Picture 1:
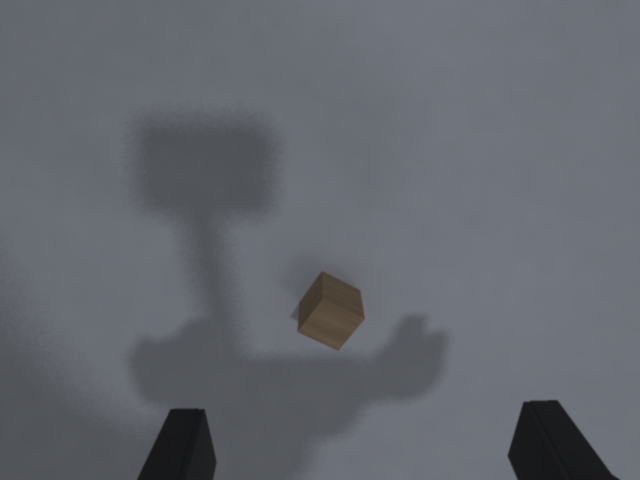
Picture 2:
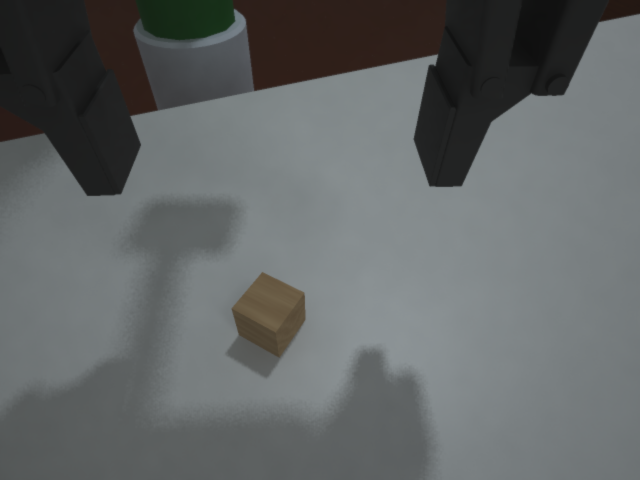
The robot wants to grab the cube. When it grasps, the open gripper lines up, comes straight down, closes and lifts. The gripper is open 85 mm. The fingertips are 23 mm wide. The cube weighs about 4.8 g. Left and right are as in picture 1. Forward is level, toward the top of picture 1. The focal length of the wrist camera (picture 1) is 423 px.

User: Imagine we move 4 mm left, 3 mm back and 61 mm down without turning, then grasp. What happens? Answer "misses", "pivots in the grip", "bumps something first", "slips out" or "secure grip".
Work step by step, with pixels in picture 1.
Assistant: Open fingertips: (234, 309) and (442, 304)
Their height above the table: 16 mm
Way in: clear.
The fingers overlap it by 4 mm from their tips.
Width at the pads: 27 mm
Once gripped, the pads press on it head-on.
Weight: about 4.8 g
Center of mass: (330, 310), 3 mm horizontally from the middle of where it's gripped
The pads can hold that.
Answer: secure grip

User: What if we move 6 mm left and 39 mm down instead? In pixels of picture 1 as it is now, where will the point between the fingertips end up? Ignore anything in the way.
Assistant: (335, 338)

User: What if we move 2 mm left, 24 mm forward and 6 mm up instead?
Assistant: (362, 389)
